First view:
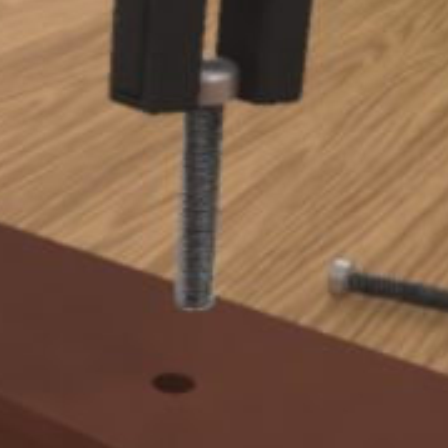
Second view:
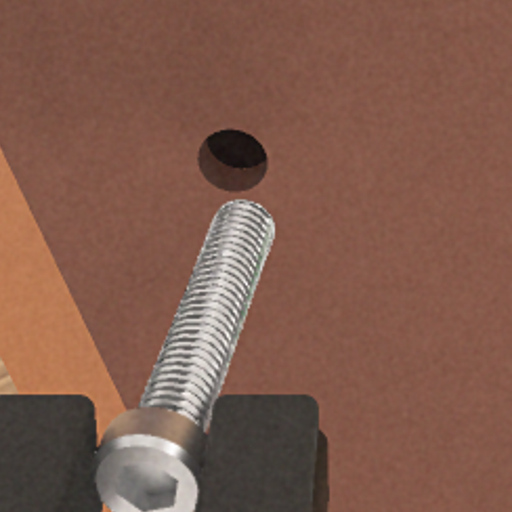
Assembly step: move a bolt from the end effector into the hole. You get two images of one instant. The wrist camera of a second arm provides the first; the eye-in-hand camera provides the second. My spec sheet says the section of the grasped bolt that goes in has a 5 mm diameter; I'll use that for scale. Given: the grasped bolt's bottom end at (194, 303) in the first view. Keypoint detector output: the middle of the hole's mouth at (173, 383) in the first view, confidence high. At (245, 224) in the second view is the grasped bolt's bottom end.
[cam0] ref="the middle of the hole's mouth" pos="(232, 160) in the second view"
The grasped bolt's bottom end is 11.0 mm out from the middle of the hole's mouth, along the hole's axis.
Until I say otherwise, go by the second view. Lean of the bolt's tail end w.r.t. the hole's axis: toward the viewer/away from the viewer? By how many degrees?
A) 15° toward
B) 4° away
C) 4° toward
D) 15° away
B
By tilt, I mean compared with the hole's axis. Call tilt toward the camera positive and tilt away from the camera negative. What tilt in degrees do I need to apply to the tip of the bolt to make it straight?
-4°
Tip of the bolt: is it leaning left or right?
Right.
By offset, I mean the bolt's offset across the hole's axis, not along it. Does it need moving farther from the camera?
Yes.
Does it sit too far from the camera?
No.
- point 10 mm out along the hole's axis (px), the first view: (177, 314)
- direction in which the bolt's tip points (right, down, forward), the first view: [0.05, 0.83, 0.55]
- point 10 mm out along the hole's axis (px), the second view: (214, 219)
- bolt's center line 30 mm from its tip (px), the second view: (152, 471)
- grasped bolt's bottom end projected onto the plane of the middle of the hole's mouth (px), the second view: (263, 159)
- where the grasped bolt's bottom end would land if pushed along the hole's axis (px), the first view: (188, 378)
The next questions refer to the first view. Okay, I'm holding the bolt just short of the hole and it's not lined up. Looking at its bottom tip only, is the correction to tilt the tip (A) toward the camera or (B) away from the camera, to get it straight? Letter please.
A
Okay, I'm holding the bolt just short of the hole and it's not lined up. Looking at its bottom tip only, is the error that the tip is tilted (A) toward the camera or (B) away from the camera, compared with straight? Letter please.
B
